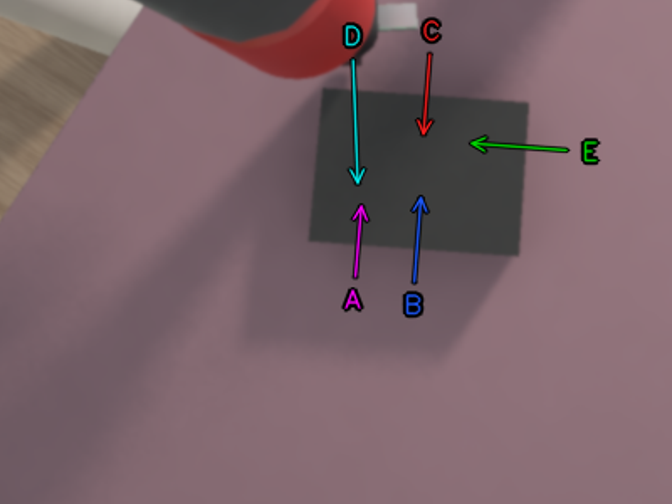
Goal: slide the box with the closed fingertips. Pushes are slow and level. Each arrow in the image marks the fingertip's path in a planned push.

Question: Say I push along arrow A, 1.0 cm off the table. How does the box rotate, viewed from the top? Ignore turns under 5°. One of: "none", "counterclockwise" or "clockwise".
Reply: clockwise
